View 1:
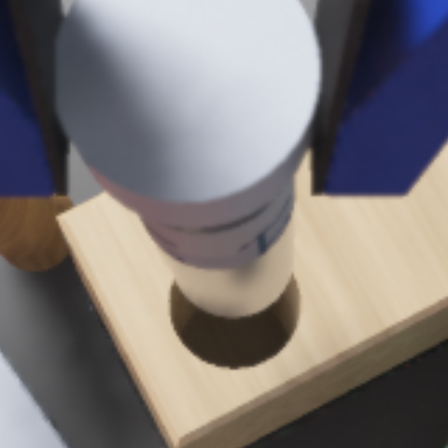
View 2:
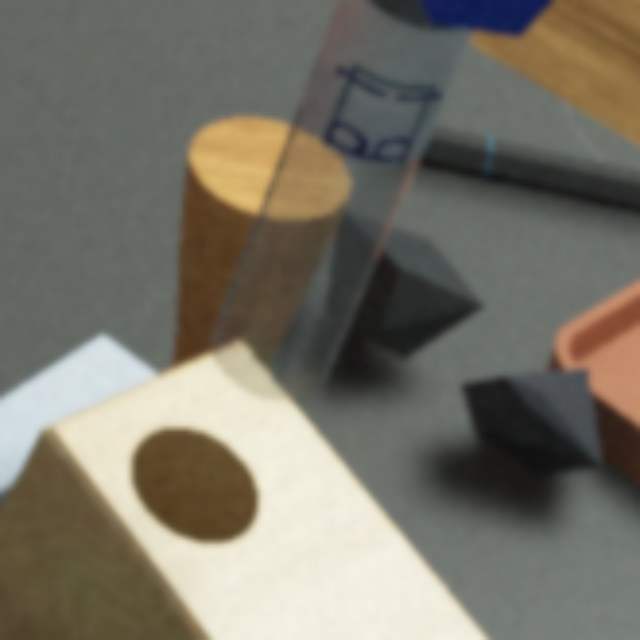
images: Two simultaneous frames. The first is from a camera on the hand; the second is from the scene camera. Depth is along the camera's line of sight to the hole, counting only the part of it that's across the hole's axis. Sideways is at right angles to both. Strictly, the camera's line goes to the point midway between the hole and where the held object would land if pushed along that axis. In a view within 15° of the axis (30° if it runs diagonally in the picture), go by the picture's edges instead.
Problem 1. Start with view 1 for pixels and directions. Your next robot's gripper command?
Tilt the held test tube's rear end 2.2 deg right and 5.3 deg up in the image, pivoting on its leading end. Then slide it straight in.
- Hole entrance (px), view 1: (234, 303)
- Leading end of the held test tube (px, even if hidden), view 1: (232, 256)
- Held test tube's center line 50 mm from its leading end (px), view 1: (216, 193)
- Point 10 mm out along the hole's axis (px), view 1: (235, 290)
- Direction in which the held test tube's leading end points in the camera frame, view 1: [0.06, 0.17, 0.98]
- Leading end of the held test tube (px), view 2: (267, 358)
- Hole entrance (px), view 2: (195, 484)
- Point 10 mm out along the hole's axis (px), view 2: (217, 446)
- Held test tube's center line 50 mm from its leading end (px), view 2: (362, 124)
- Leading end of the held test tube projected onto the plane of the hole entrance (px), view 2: (195, 482)
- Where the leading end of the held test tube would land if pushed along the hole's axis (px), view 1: (232, 302)
